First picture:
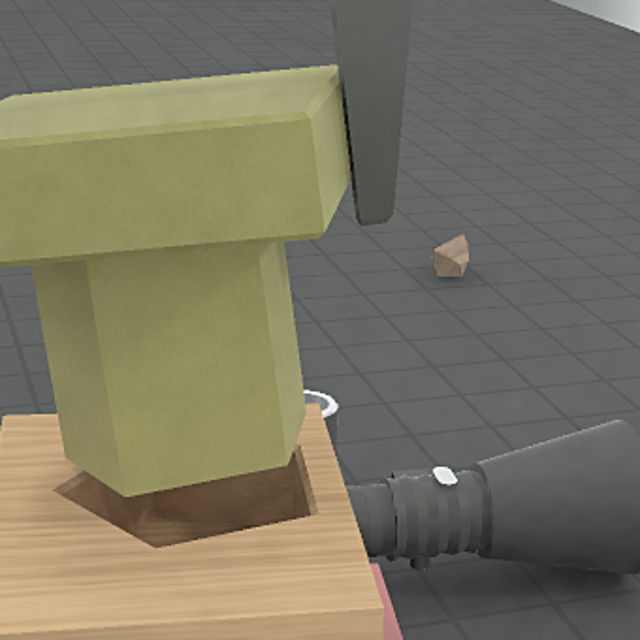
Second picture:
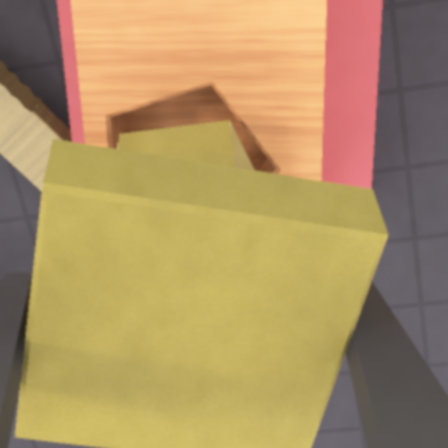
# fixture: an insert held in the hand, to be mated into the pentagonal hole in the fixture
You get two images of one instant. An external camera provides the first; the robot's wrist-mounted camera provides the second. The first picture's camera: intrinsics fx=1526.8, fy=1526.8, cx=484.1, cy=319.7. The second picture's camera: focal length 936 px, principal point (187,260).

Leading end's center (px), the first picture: (193,446)
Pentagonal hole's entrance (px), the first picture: (196,483)
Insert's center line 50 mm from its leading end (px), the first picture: (145,134)
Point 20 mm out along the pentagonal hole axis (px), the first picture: (195,365)
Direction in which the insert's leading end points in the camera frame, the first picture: [0.09, 0.96, 0.27]
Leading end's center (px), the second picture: (184,192)
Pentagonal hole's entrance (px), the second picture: (185,169)
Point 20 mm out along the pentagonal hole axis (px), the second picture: (173,206)
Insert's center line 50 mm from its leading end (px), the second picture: (187,330)
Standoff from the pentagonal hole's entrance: 5 mm
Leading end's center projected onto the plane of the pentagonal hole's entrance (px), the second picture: (187,184)
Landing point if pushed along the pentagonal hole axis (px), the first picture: (193,472)
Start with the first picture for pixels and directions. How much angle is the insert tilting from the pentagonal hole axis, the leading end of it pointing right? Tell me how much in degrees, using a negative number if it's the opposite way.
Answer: +8
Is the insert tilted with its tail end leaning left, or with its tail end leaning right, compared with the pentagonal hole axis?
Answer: Left
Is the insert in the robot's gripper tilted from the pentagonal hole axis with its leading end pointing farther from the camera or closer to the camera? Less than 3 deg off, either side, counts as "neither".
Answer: Closer
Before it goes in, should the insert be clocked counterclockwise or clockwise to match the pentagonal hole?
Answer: counterclockwise
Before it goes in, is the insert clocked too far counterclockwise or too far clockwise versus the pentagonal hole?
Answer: clockwise
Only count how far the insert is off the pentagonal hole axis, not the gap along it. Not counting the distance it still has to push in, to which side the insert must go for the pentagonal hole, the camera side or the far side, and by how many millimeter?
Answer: To the camera side, 4 mm.
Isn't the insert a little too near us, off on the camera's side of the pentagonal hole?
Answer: No
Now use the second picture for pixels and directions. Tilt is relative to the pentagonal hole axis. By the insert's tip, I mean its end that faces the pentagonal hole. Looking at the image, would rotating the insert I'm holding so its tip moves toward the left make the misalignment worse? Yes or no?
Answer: Yes
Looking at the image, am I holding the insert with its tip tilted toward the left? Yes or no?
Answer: Yes
